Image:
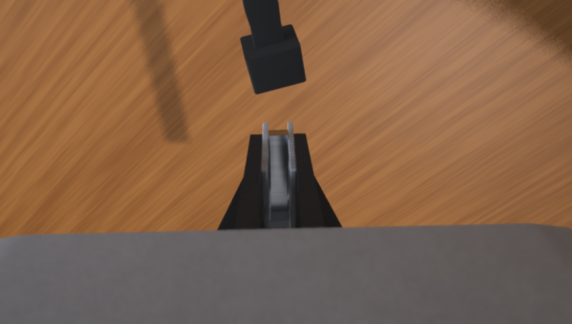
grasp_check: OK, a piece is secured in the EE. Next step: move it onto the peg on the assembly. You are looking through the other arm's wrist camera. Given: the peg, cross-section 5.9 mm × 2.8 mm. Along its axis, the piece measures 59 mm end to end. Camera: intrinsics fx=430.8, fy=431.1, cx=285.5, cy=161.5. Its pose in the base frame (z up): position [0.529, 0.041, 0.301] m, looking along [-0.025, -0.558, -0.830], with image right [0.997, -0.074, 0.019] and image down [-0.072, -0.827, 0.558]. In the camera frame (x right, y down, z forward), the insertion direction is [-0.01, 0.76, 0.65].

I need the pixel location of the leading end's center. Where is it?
[277, 76]
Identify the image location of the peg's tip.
[278, 132]
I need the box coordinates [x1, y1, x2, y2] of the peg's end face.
[268, 129, 288, 135]
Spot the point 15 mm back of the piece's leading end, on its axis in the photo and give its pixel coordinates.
[266, 29]
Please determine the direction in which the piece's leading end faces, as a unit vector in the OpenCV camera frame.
[0.17, 0.65, 0.74]
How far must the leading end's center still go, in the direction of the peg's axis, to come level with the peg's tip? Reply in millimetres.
16 mm
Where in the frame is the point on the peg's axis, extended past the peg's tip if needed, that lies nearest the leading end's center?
[278, 84]
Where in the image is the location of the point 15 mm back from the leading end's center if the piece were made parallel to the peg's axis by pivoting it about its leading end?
[276, 24]
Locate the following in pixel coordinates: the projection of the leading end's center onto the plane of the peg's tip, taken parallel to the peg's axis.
[277, 124]
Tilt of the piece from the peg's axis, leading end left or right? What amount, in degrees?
10° right
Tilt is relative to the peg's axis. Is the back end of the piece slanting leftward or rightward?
It slants leftward.
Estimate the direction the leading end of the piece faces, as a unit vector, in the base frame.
[0.10, -0.96, -0.25]
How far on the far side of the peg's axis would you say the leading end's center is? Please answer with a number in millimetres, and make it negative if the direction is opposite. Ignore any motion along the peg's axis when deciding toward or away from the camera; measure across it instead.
+4
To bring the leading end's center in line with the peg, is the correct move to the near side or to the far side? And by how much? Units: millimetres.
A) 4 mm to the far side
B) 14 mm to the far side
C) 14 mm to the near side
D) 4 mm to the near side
D
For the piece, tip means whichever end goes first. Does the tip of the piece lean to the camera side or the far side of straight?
It leans to the far side, by 8°.
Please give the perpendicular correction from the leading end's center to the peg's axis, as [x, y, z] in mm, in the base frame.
[0.2, -0.5, 4.3]
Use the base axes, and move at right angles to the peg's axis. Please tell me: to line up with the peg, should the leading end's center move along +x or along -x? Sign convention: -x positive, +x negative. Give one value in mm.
0
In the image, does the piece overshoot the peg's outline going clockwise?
No.
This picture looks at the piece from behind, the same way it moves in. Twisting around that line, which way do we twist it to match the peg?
Clockwise.
